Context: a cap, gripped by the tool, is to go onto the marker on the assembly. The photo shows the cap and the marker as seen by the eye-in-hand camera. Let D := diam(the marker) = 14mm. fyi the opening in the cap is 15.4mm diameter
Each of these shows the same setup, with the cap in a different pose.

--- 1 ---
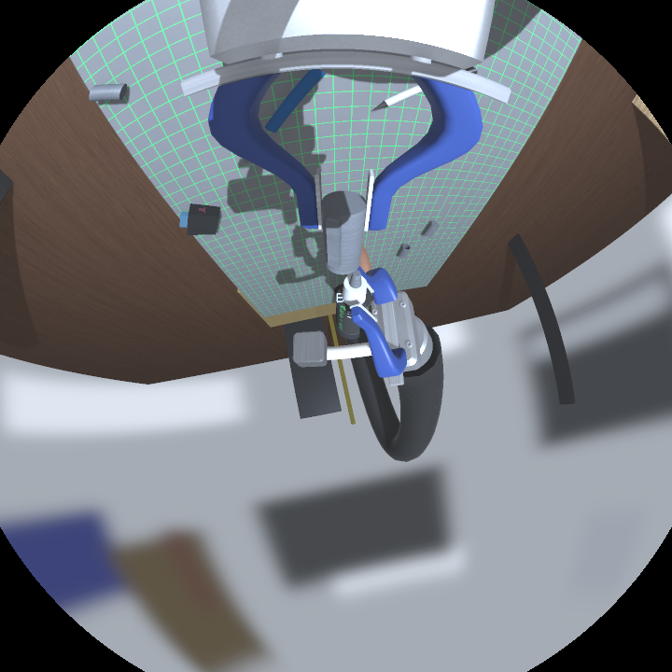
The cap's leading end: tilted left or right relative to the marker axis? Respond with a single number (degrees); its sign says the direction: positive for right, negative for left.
0
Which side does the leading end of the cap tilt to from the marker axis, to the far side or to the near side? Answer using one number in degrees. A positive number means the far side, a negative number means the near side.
0
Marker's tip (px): (356, 273)

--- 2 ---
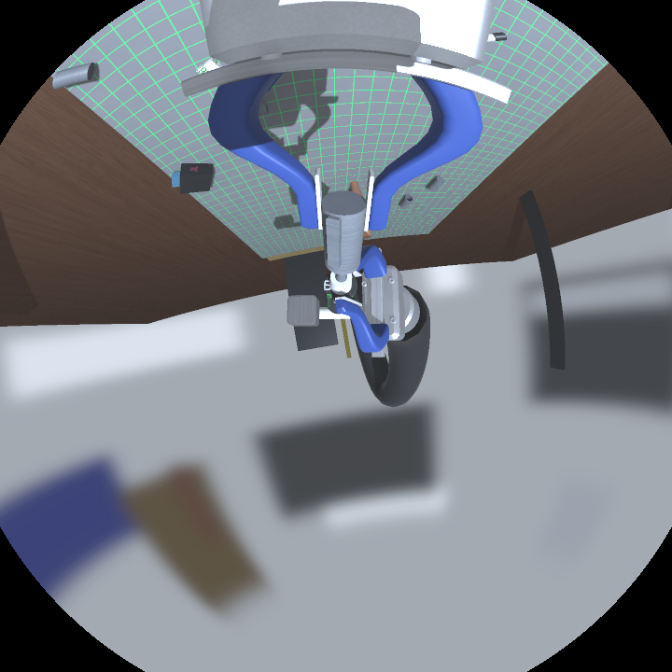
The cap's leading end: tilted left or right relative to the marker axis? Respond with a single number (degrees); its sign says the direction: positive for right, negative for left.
2
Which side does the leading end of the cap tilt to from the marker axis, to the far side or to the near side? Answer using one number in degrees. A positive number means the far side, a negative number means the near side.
-16
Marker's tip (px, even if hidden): (341, 270)

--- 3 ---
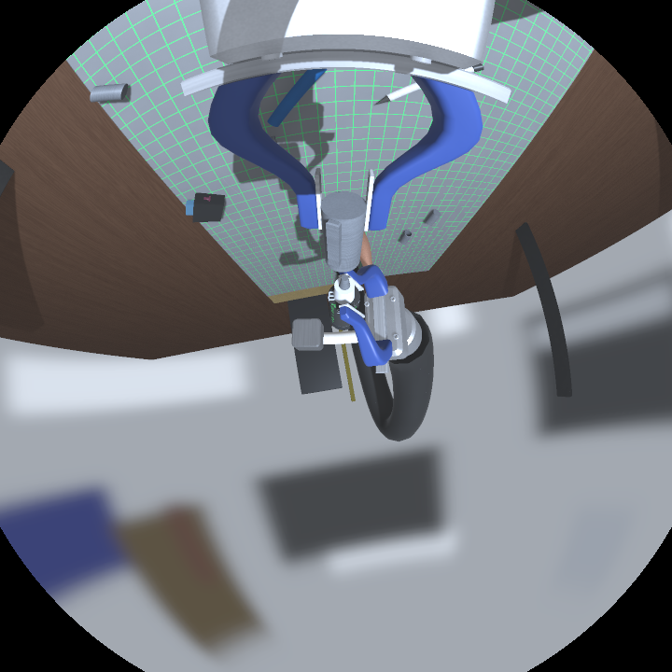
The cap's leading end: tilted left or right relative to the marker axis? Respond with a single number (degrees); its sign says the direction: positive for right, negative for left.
0
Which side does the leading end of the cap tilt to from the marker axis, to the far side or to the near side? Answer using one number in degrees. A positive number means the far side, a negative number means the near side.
0
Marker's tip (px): (344, 277)

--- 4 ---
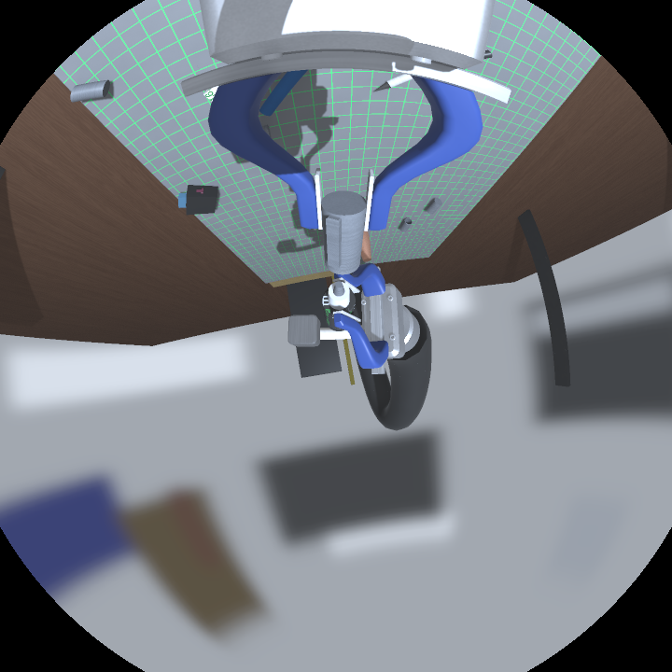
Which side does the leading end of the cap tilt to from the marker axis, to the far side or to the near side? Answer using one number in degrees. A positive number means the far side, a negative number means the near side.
-10
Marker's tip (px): (338, 284)

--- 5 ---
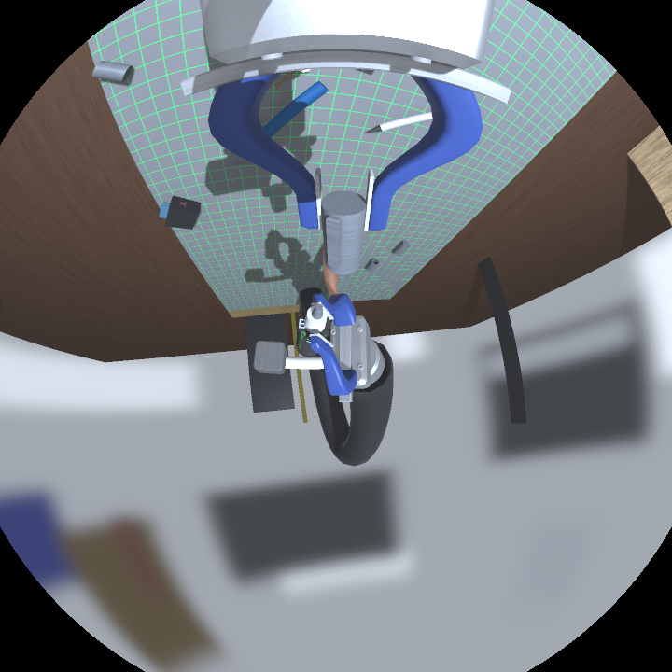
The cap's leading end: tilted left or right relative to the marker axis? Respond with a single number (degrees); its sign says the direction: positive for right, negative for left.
11
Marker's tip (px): (319, 307)

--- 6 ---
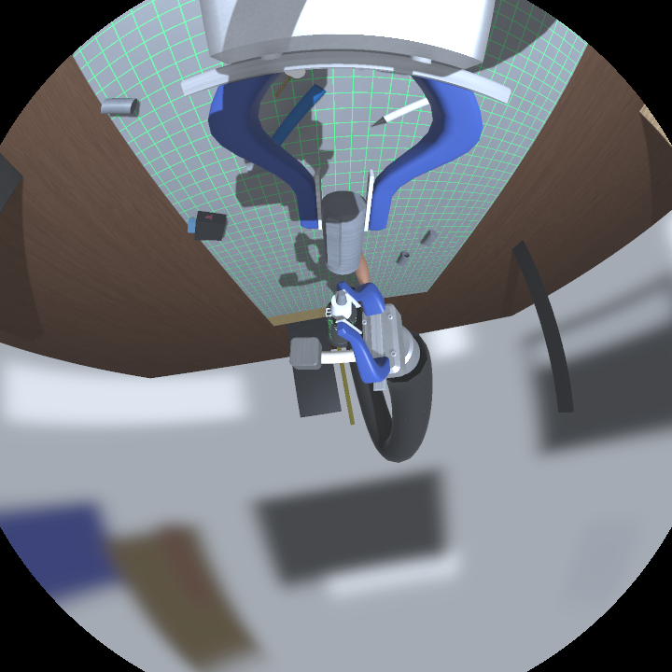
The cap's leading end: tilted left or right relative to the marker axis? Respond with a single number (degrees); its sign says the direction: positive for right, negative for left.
0
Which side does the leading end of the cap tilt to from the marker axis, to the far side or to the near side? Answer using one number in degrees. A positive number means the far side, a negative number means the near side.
0
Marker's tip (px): (341, 293)
